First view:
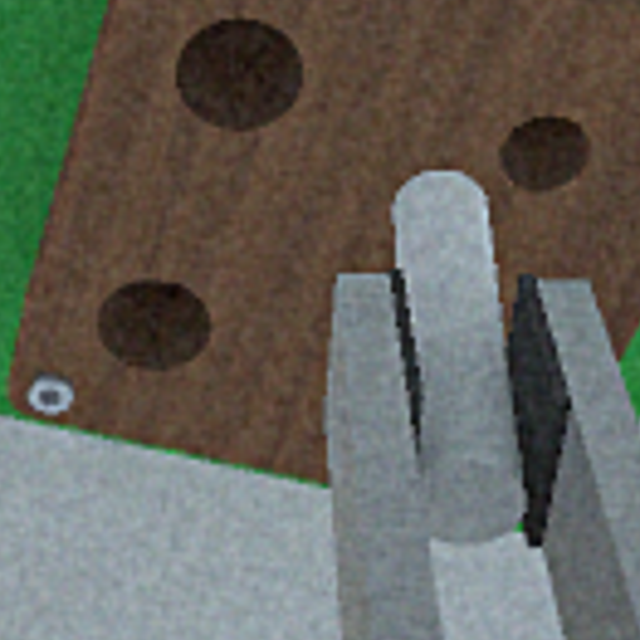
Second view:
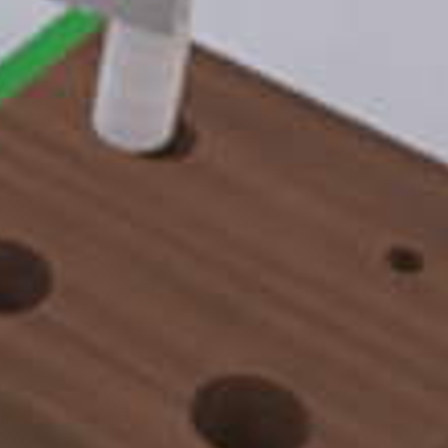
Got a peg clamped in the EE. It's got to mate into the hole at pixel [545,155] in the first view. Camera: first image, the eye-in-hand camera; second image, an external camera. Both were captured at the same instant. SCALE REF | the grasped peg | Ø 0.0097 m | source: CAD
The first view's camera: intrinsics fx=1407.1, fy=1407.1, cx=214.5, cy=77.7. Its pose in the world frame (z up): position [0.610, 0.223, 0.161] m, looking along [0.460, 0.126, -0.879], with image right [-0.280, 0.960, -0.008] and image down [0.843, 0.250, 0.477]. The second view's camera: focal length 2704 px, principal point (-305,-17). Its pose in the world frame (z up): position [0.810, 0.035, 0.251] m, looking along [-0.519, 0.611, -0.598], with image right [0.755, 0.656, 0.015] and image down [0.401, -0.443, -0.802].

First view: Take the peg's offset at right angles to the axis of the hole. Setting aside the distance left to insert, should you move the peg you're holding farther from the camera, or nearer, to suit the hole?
Farther
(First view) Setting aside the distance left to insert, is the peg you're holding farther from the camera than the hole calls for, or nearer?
Nearer
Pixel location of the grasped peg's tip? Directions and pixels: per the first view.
(440,208)
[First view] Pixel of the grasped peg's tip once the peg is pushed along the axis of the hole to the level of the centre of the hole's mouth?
(426,149)
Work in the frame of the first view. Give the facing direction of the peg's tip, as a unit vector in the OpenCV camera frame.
[0.09, -0.51, 0.85]
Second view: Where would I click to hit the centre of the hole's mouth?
(158,134)
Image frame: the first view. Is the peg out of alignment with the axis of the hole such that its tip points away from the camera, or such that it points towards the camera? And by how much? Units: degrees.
towards, 1°
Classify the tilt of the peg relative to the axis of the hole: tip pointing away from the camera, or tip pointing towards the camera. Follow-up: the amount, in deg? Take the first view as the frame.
towards, 1°
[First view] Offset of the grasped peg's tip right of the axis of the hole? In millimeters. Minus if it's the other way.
-12.4
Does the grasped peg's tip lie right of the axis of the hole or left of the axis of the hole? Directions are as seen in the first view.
left
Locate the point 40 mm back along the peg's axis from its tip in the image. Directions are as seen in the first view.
(464,500)
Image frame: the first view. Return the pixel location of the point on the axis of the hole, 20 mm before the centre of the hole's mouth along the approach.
(584,260)
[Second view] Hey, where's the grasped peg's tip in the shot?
(132,122)
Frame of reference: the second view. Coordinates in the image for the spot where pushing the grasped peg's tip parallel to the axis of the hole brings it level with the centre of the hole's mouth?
(122,194)
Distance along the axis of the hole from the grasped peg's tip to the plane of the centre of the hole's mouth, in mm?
11.8 mm
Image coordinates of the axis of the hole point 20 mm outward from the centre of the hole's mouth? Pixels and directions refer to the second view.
(177,12)
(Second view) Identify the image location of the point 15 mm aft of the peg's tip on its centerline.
(149,34)
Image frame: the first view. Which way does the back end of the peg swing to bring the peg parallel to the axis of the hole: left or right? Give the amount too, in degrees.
right, 5°
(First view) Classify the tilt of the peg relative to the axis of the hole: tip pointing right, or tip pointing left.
right
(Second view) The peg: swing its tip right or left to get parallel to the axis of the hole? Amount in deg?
right, 2°
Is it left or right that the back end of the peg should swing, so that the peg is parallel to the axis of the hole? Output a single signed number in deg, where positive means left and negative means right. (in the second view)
2
